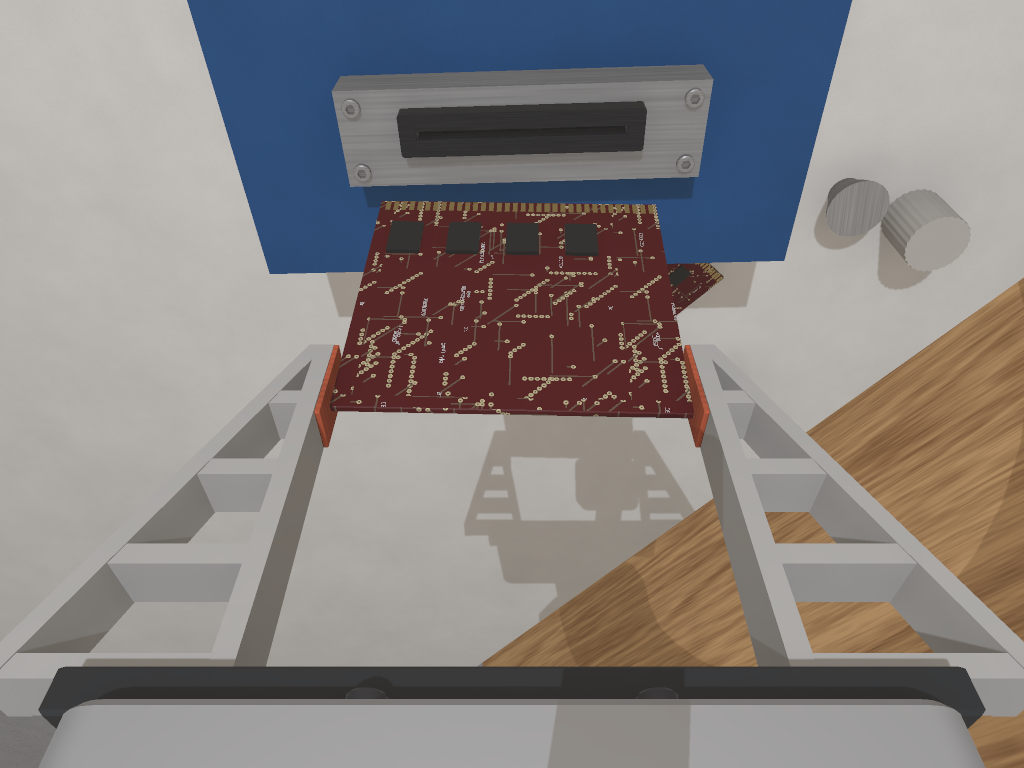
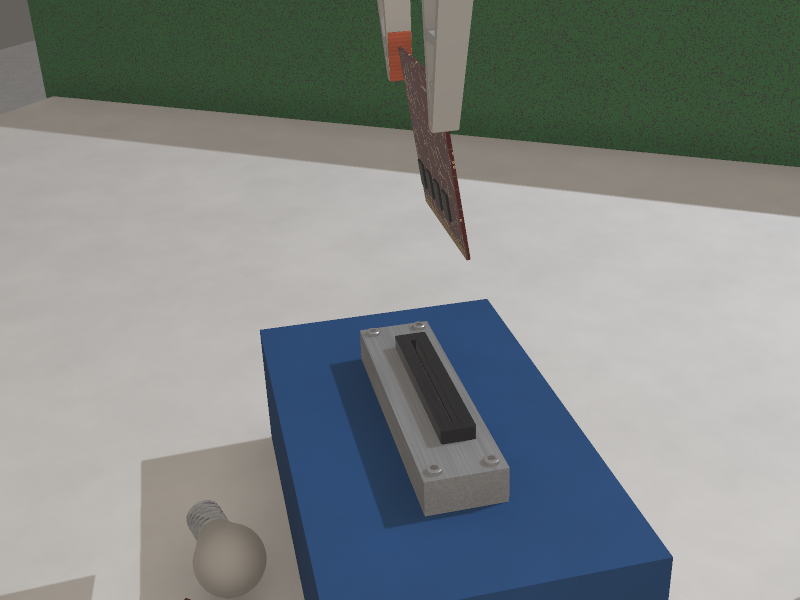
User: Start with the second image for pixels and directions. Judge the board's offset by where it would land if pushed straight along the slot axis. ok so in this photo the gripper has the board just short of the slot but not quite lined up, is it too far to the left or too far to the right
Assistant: too far to the right
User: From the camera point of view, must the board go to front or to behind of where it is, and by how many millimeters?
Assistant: To front, 3.3 mm
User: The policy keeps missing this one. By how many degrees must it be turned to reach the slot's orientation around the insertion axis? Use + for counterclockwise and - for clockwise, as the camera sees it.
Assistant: 2°
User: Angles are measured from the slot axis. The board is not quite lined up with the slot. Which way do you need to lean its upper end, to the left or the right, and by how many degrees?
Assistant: To the right, 8°
